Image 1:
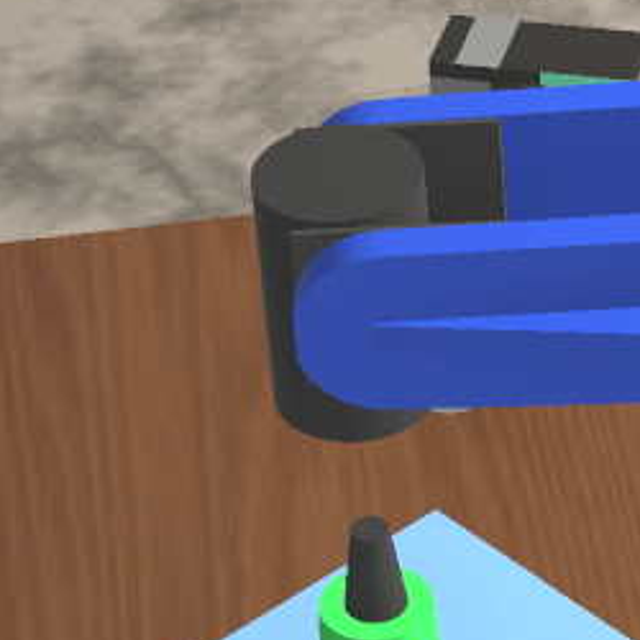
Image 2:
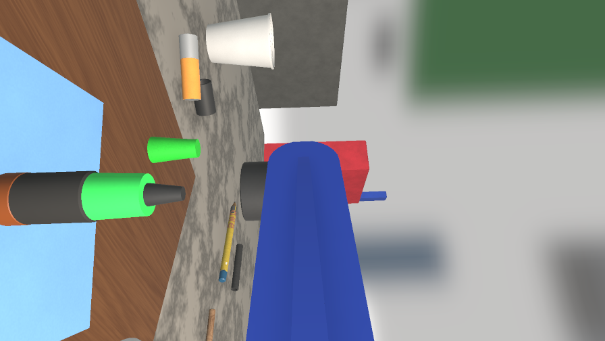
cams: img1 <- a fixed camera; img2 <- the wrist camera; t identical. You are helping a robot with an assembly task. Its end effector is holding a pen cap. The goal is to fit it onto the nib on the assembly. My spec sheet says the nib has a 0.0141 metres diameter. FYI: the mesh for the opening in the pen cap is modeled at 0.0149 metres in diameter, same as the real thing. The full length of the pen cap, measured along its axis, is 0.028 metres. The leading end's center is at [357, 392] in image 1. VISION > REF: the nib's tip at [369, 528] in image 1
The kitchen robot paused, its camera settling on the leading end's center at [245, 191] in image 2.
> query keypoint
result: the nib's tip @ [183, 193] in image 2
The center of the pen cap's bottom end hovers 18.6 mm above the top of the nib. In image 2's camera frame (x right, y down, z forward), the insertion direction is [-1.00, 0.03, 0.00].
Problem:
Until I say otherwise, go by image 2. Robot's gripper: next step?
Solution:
It's lined up and straight, so slide it straight on.
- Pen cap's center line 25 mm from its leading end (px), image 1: [339, 197]
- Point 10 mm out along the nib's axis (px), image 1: [362, 455]
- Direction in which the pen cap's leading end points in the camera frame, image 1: [0.06, 0.80, 0.59]
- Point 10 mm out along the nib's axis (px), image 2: [216, 192]
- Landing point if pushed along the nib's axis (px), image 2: [183, 193]
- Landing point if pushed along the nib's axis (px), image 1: [369, 528]
